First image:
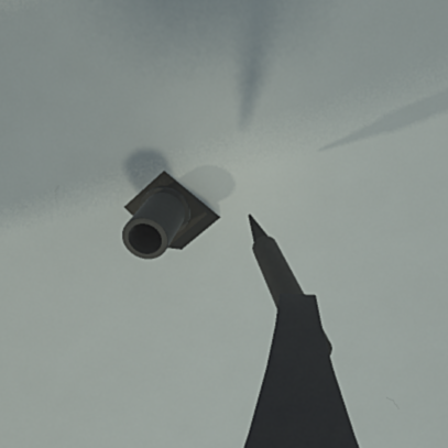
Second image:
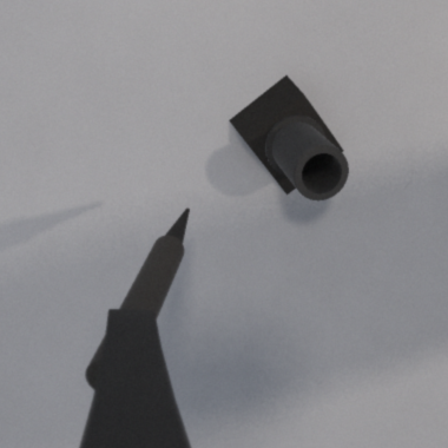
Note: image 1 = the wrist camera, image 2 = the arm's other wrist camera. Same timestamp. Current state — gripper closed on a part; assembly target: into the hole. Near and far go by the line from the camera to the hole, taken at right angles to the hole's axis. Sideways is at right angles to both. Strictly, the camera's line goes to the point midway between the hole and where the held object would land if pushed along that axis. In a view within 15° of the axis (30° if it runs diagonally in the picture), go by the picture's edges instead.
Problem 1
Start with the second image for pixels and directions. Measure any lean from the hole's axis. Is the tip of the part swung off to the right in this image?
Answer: Yes.

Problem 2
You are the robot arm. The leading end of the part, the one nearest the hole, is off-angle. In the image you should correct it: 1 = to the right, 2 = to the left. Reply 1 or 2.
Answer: 2

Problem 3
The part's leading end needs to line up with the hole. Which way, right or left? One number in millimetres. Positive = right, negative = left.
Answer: +39.5
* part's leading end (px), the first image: (249, 215)
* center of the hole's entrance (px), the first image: (145, 239)
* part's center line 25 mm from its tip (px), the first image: (263, 244)
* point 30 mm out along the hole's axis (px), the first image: (116, 279)
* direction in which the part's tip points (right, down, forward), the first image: [-0.26, -0.39, 0.88]
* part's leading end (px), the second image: (187, 209)
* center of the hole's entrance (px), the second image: (321, 173)
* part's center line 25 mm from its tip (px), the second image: (170, 246)
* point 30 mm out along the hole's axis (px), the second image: (357, 212)
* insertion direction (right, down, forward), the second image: [-0.02, -0.41, 0.91]
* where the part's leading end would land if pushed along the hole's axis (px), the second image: (187, 207)
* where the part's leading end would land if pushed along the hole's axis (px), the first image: (250, 213)
